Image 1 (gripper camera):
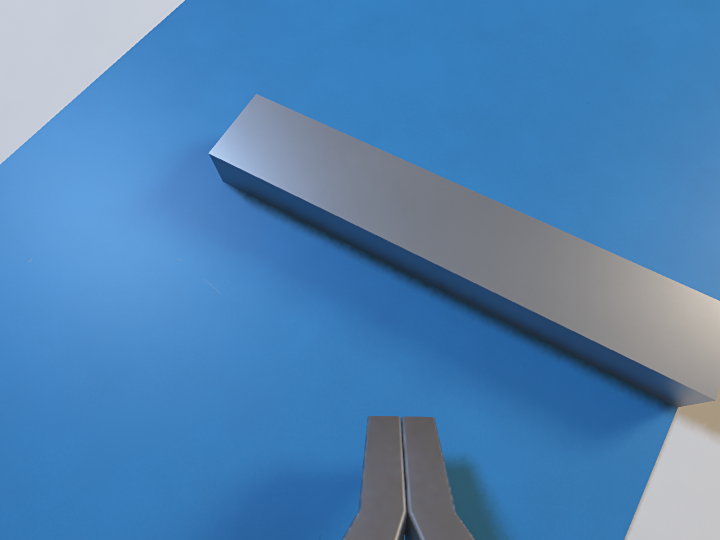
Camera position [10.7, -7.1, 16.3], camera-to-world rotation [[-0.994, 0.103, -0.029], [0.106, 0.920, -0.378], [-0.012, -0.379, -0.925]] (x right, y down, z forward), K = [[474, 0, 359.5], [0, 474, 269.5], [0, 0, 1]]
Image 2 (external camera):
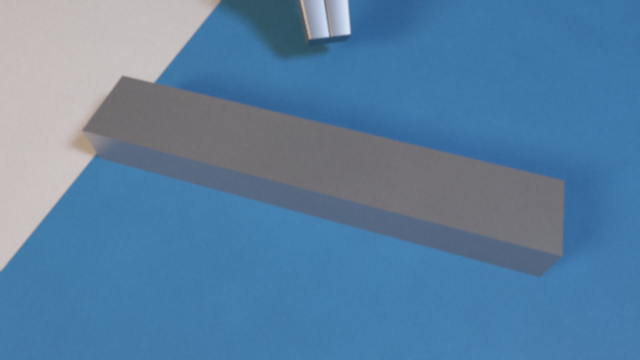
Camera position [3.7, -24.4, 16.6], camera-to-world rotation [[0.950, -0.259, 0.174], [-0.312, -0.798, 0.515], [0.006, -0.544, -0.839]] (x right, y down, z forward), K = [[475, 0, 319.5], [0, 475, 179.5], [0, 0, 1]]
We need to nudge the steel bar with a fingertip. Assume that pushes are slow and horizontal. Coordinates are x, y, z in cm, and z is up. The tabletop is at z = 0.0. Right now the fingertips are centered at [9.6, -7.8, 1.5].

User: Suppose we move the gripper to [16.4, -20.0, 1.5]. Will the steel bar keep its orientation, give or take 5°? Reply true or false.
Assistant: true

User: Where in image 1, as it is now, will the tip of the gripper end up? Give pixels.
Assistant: [182, 124]
